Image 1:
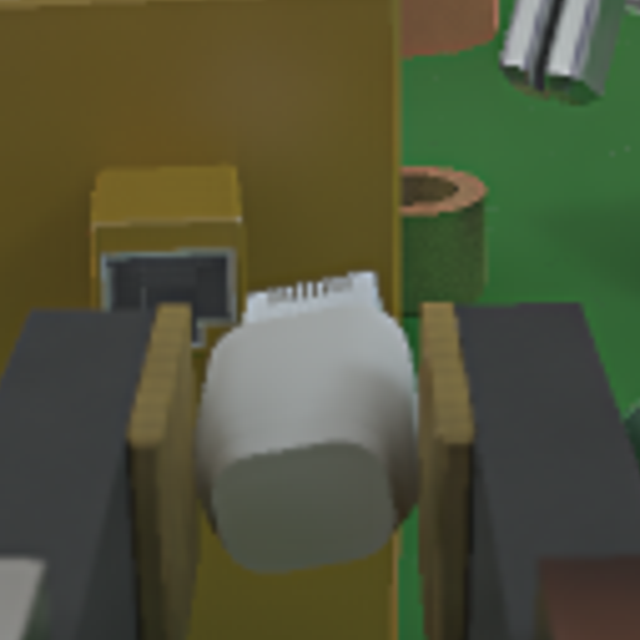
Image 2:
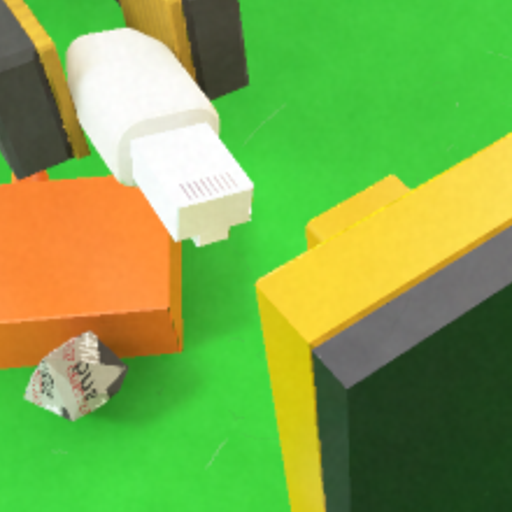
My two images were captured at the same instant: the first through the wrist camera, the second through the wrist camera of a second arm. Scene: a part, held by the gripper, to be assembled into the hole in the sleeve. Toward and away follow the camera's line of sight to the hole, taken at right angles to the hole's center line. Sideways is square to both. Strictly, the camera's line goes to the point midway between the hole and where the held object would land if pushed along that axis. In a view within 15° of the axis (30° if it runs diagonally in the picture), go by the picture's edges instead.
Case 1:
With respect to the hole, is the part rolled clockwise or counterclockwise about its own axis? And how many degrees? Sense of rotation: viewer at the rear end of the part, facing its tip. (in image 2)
11.1° counterclockwise

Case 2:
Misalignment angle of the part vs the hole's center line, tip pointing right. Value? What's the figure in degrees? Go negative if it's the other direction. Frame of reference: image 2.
-5.7

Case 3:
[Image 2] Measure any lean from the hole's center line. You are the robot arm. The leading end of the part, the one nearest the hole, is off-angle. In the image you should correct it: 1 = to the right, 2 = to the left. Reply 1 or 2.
1

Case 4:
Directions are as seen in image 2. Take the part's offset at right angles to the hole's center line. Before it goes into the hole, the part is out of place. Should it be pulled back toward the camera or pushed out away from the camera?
Pushed out
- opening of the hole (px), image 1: (169, 289)
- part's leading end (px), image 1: (318, 315)
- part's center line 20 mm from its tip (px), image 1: (311, 406)
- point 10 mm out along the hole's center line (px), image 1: (169, 328)
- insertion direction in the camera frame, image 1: [0.01, -0.29, 0.96]
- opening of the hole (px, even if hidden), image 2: (350, 232)
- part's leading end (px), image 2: (215, 214)
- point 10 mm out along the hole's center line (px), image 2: (308, 191)
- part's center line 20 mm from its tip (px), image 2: (154, 127)
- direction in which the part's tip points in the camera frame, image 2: [0.53, 0.73, -0.44]
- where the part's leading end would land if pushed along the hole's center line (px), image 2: (267, 271)
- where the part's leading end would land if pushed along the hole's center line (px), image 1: (308, 266)

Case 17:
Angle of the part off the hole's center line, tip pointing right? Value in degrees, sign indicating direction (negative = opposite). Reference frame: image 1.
6.1

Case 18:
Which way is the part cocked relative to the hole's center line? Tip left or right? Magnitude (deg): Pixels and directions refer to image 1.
6.1° right
